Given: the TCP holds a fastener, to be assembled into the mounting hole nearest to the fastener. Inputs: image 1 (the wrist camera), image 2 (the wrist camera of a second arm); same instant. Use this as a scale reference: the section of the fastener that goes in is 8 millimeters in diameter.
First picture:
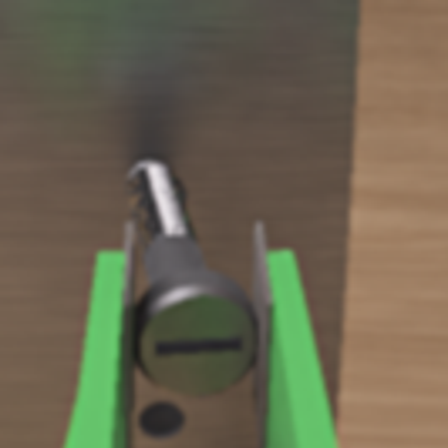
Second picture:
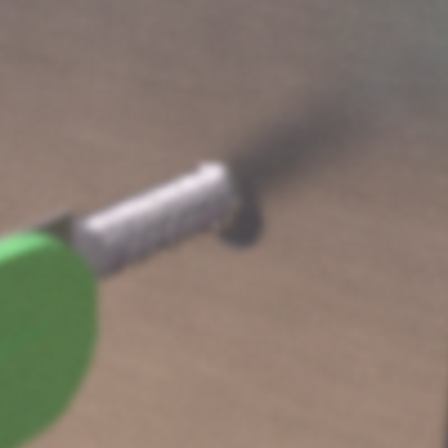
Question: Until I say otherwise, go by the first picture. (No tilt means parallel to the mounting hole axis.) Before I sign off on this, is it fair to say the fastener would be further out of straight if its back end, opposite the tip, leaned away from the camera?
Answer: No
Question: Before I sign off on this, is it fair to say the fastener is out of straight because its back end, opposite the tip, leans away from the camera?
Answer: No
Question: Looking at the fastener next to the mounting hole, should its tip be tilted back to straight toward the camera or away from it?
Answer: Its tip should be tilted back toward the camera.
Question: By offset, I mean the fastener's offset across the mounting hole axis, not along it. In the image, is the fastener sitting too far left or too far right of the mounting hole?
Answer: Left
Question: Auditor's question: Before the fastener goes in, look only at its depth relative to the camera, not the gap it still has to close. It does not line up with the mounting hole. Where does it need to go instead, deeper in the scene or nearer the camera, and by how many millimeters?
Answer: Deeper in the scene, 4 mm
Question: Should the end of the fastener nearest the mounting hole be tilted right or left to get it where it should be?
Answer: right
